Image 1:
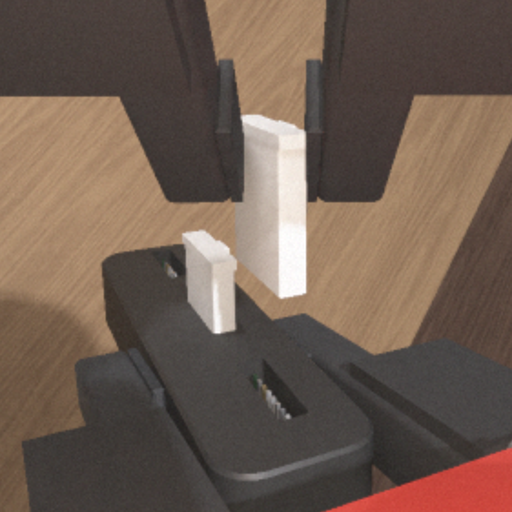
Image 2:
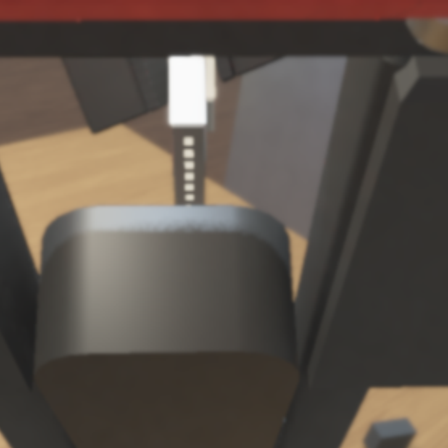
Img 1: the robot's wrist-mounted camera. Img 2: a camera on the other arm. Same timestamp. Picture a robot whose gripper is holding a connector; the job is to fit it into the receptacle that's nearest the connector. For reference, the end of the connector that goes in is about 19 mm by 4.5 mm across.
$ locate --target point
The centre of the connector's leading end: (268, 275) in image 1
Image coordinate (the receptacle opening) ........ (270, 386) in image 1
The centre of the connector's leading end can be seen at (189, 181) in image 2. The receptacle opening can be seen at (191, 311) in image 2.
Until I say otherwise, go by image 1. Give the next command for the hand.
It's lined up and straight, so guide it straight in.
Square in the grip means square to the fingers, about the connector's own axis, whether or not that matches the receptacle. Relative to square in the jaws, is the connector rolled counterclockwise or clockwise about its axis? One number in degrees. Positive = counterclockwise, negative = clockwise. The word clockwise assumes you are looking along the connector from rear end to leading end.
25
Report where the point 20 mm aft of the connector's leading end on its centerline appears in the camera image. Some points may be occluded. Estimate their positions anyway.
(267, 153)
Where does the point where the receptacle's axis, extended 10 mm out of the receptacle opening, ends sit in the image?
(269, 332)
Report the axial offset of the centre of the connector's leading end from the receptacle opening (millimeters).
20 mm
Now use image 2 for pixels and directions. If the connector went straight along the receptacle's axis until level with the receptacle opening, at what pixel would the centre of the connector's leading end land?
(191, 312)
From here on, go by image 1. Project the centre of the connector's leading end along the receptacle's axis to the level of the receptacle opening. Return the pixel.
(270, 386)
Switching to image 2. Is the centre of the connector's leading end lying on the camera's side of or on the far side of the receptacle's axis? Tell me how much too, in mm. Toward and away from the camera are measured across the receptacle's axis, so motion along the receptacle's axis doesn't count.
0 mm
